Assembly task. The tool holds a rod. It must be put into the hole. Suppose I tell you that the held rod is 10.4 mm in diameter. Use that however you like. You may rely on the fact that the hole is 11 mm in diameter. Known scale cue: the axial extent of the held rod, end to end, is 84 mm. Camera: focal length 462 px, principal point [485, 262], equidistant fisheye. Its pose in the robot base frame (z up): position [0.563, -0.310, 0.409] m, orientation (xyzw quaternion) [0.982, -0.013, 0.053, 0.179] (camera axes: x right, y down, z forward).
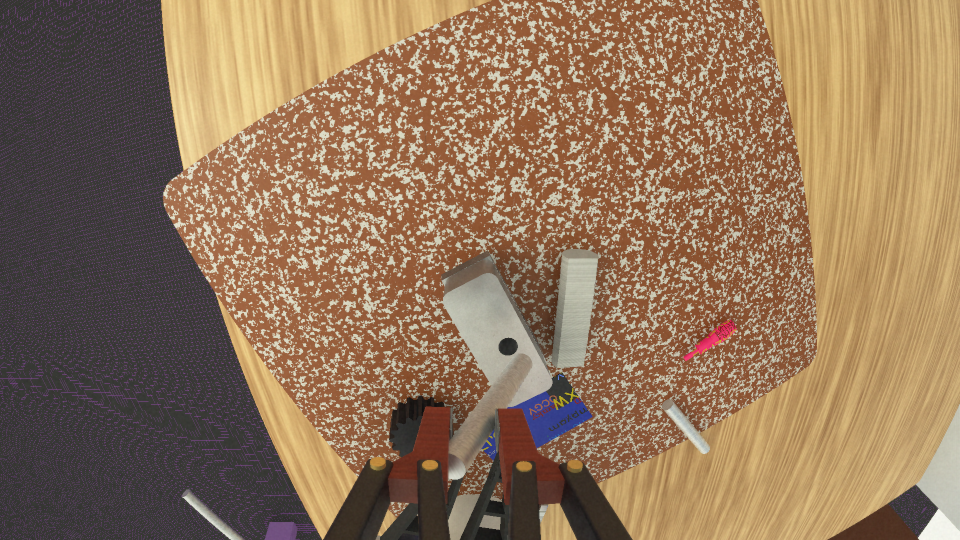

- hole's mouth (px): [508, 346]
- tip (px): [521, 363]
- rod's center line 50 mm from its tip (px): [486, 415]
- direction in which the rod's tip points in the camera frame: [0.33, -0.20, 0.92]
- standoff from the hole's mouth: 40.6 mm
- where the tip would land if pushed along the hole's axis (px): [513, 331]
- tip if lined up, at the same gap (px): [515, 380]
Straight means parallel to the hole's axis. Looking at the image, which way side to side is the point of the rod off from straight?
Right
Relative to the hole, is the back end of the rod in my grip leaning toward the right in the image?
No
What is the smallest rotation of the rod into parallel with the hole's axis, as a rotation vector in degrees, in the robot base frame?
[2, 22, -3]
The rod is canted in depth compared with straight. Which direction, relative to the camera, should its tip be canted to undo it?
Toward the camera
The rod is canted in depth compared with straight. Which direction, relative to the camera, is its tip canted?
Away from the camera
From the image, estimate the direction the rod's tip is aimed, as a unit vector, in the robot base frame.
[0.43, -0.14, -0.89]
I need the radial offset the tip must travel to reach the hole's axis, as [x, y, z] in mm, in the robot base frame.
[-2.8, -9.0, 1.0]
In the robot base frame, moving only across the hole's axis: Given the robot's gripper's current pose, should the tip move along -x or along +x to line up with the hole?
-x
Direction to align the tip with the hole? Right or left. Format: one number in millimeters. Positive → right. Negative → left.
-4.7
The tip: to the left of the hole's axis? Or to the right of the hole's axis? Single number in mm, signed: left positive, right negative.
-4.7
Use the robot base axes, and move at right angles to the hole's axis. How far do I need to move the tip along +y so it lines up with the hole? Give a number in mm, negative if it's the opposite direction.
-9.0
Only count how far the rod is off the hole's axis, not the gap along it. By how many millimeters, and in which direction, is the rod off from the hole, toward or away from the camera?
8.2 mm toward the camera
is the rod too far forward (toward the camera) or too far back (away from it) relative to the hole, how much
too far forward, 8.2 mm
